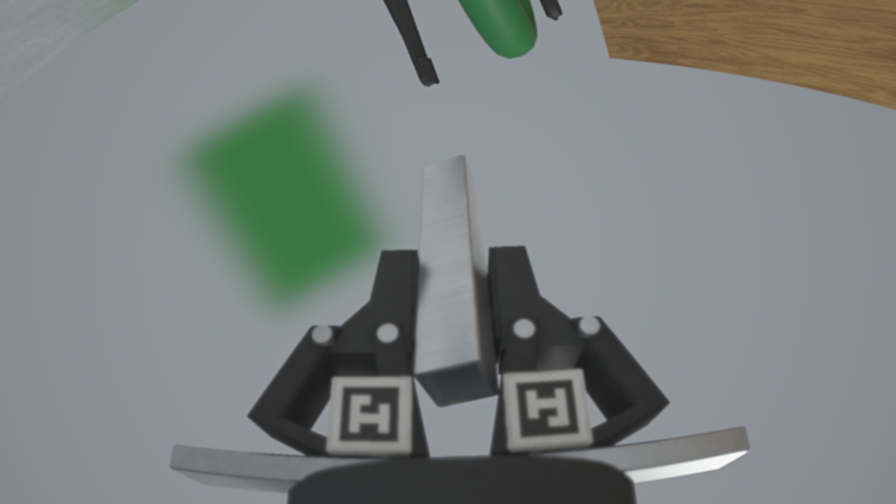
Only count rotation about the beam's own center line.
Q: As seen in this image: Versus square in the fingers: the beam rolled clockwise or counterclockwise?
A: counterclockwise
